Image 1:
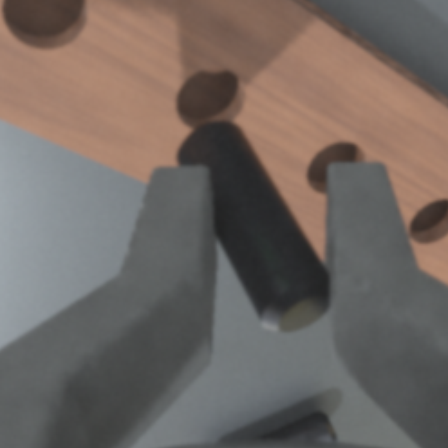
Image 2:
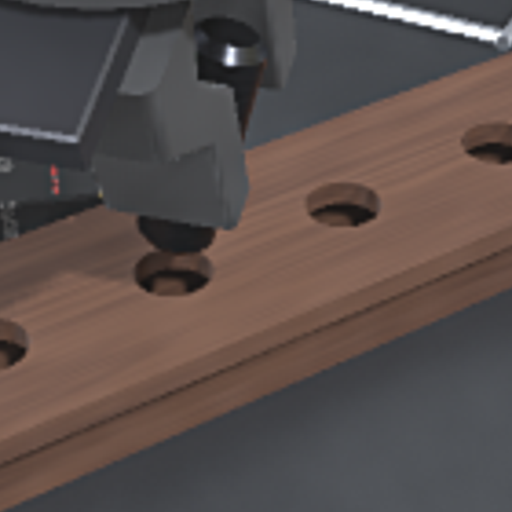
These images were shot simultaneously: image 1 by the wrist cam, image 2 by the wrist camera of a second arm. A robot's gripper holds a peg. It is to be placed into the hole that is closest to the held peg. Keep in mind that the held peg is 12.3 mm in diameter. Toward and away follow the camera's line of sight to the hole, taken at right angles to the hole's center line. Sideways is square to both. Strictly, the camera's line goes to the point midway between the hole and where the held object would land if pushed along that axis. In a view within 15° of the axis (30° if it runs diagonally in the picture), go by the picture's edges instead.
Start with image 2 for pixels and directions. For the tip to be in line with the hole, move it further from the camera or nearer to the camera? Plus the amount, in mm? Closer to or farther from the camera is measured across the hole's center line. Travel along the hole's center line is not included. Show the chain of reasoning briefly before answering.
Image 2: tip at (172, 238), hole at (173, 271)
Image 1: tip at (206, 140), hole at (210, 100)
Let g be the gap along the axis, d the offset away from image 2's camera, and s the offset to the right in image 2
s ≈ 0.2 mm
In image 2 it looks 5.1 mm out along the axis: 0.79 g + 0.62 d = 5.1
In image 1 it looks -3.8 mm across the axis (right is positive): 1.0 d + 0.02 s = -3.8
Solving: g = 9.4 mm, d = -3.8 mm
Answer: further, 3.8 mm

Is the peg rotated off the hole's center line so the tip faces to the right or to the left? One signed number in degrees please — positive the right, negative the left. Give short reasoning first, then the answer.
Tip at (172, 238)
30 mm back along its center line: (219, 71)
If it were straight, that would be at (163, 71)
The difference has a component of 55.9 px to the right
At about 6.95 px/mm, that's 55.9 / 6.95 = 8.0 mm
Its rear end leans asin(8.0 / 30) = 15° that way, so its tip points to the left
Answer: -15

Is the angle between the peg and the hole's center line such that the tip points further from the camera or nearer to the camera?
nearer
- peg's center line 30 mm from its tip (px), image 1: (284, 279)
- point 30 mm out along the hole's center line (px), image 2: (164, 112)
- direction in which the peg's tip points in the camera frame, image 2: [-0.25, 0.80, 0.55]
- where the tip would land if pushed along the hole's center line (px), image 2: (175, 286)
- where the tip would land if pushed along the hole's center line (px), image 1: (192, 111)
